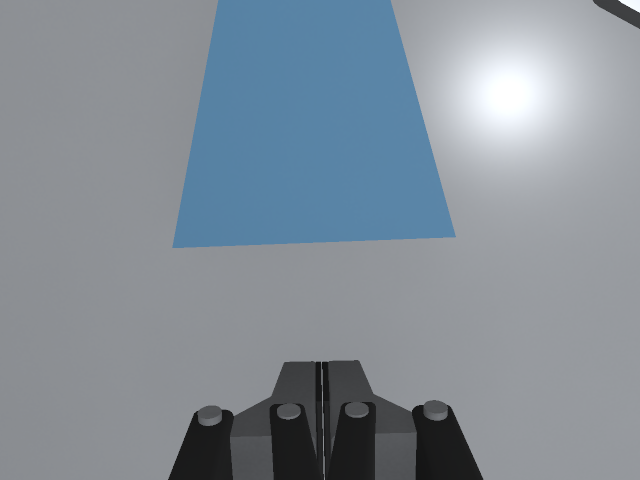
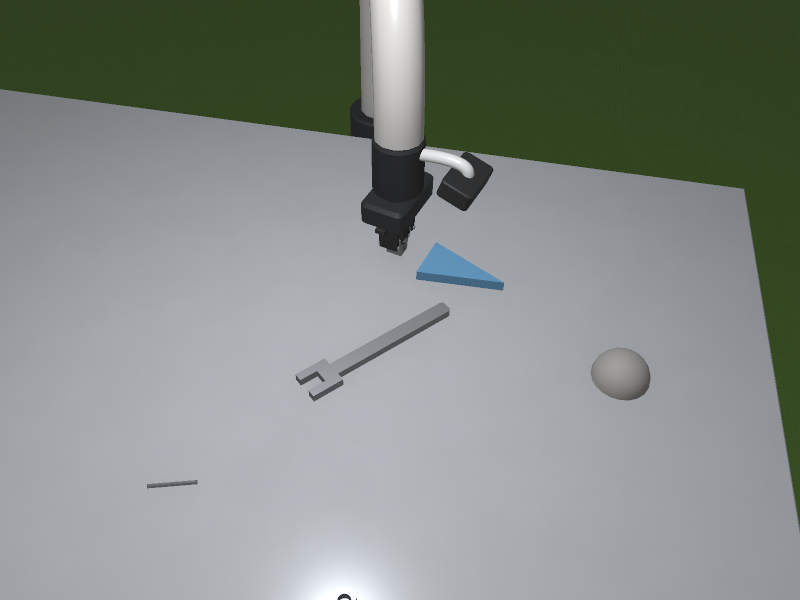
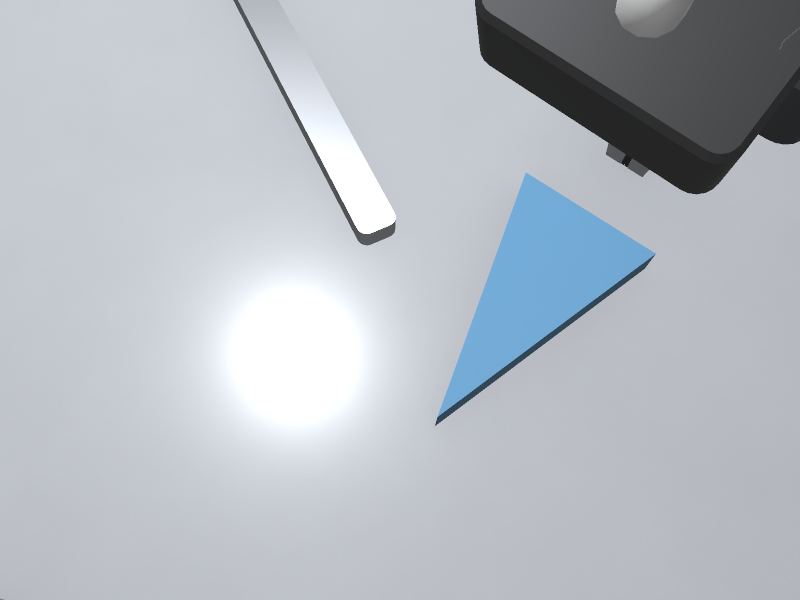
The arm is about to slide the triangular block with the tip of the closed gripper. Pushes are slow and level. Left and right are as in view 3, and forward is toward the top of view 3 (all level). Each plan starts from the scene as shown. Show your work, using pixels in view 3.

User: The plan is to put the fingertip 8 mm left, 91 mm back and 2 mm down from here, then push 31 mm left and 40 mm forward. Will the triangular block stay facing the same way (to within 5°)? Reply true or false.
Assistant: Center of mass: (539, 282)
Path: (644, 359) to (552, 260)
Looking along the push, its line passes 11 mm right of the center of mass.
Pushing on the right turns it counterclockwise.
Answer: false

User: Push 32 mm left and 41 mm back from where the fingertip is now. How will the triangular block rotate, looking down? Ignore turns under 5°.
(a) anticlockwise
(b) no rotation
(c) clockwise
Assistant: Center of mass: (539, 282)
Path: (636, 149) to (568, 237)
Looking along the push, its line passes 2 mm right of the center of mass.
That leaves almost no lever to turn it.
Answer: b

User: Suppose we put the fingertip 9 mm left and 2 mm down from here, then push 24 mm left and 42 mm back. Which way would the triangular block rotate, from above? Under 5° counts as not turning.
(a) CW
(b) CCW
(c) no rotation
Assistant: Center of mass: (539, 282)
Path: (614, 152) to (564, 241)
Looking along the push, its line passes 1 mm left of the center of mass.
That leaves almost no lever to turn it.
Answer: c

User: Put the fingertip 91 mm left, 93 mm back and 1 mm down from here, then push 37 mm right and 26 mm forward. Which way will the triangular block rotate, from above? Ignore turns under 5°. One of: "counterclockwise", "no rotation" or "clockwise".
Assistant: Center of mass: (539, 282)
Path: (419, 362) to (516, 298)
Looking along the push, its line passes 1 mm right of the center of mass.
The fingertip meets that side 55° from head-on, so it slides along it, and the force ends up right of the center of mass.
That turns it counterclockwise.
Answer: counterclockwise

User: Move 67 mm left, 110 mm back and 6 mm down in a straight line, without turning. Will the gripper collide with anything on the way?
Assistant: Path of the gripper's tip: (636, 149) to (483, 412)
Height above the table: 9 mm to 2 mm
After 31 mm, a finger hits the triangular block at (616, 229).
Answer: Yes

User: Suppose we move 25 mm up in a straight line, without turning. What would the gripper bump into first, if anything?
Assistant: Path of the gripper's tip: (636, 149) to (656, 112)
Height above the table: 9 mm to 33 mm
Nothing is in the way.
Answer: Nothing

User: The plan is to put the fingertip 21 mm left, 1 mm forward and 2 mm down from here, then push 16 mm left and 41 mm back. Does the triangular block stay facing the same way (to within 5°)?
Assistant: Center of mass: (539, 282)
Path: (583, 149) to (554, 236)
The line of the push goes through the center of mass.
That leaves almost no lever to turn it.
Answer: Yes.

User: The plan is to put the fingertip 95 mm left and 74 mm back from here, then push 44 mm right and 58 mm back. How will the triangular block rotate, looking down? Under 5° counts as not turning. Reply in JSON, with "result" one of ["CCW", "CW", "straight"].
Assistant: Center of mass: (539, 282)
Path: (408, 311) to (537, 470)
Looking along the push, its line passes 48 mm right of the center of mass.
Pushing on the right turns it counterclockwise.
Answer: {"result": "CCW"}
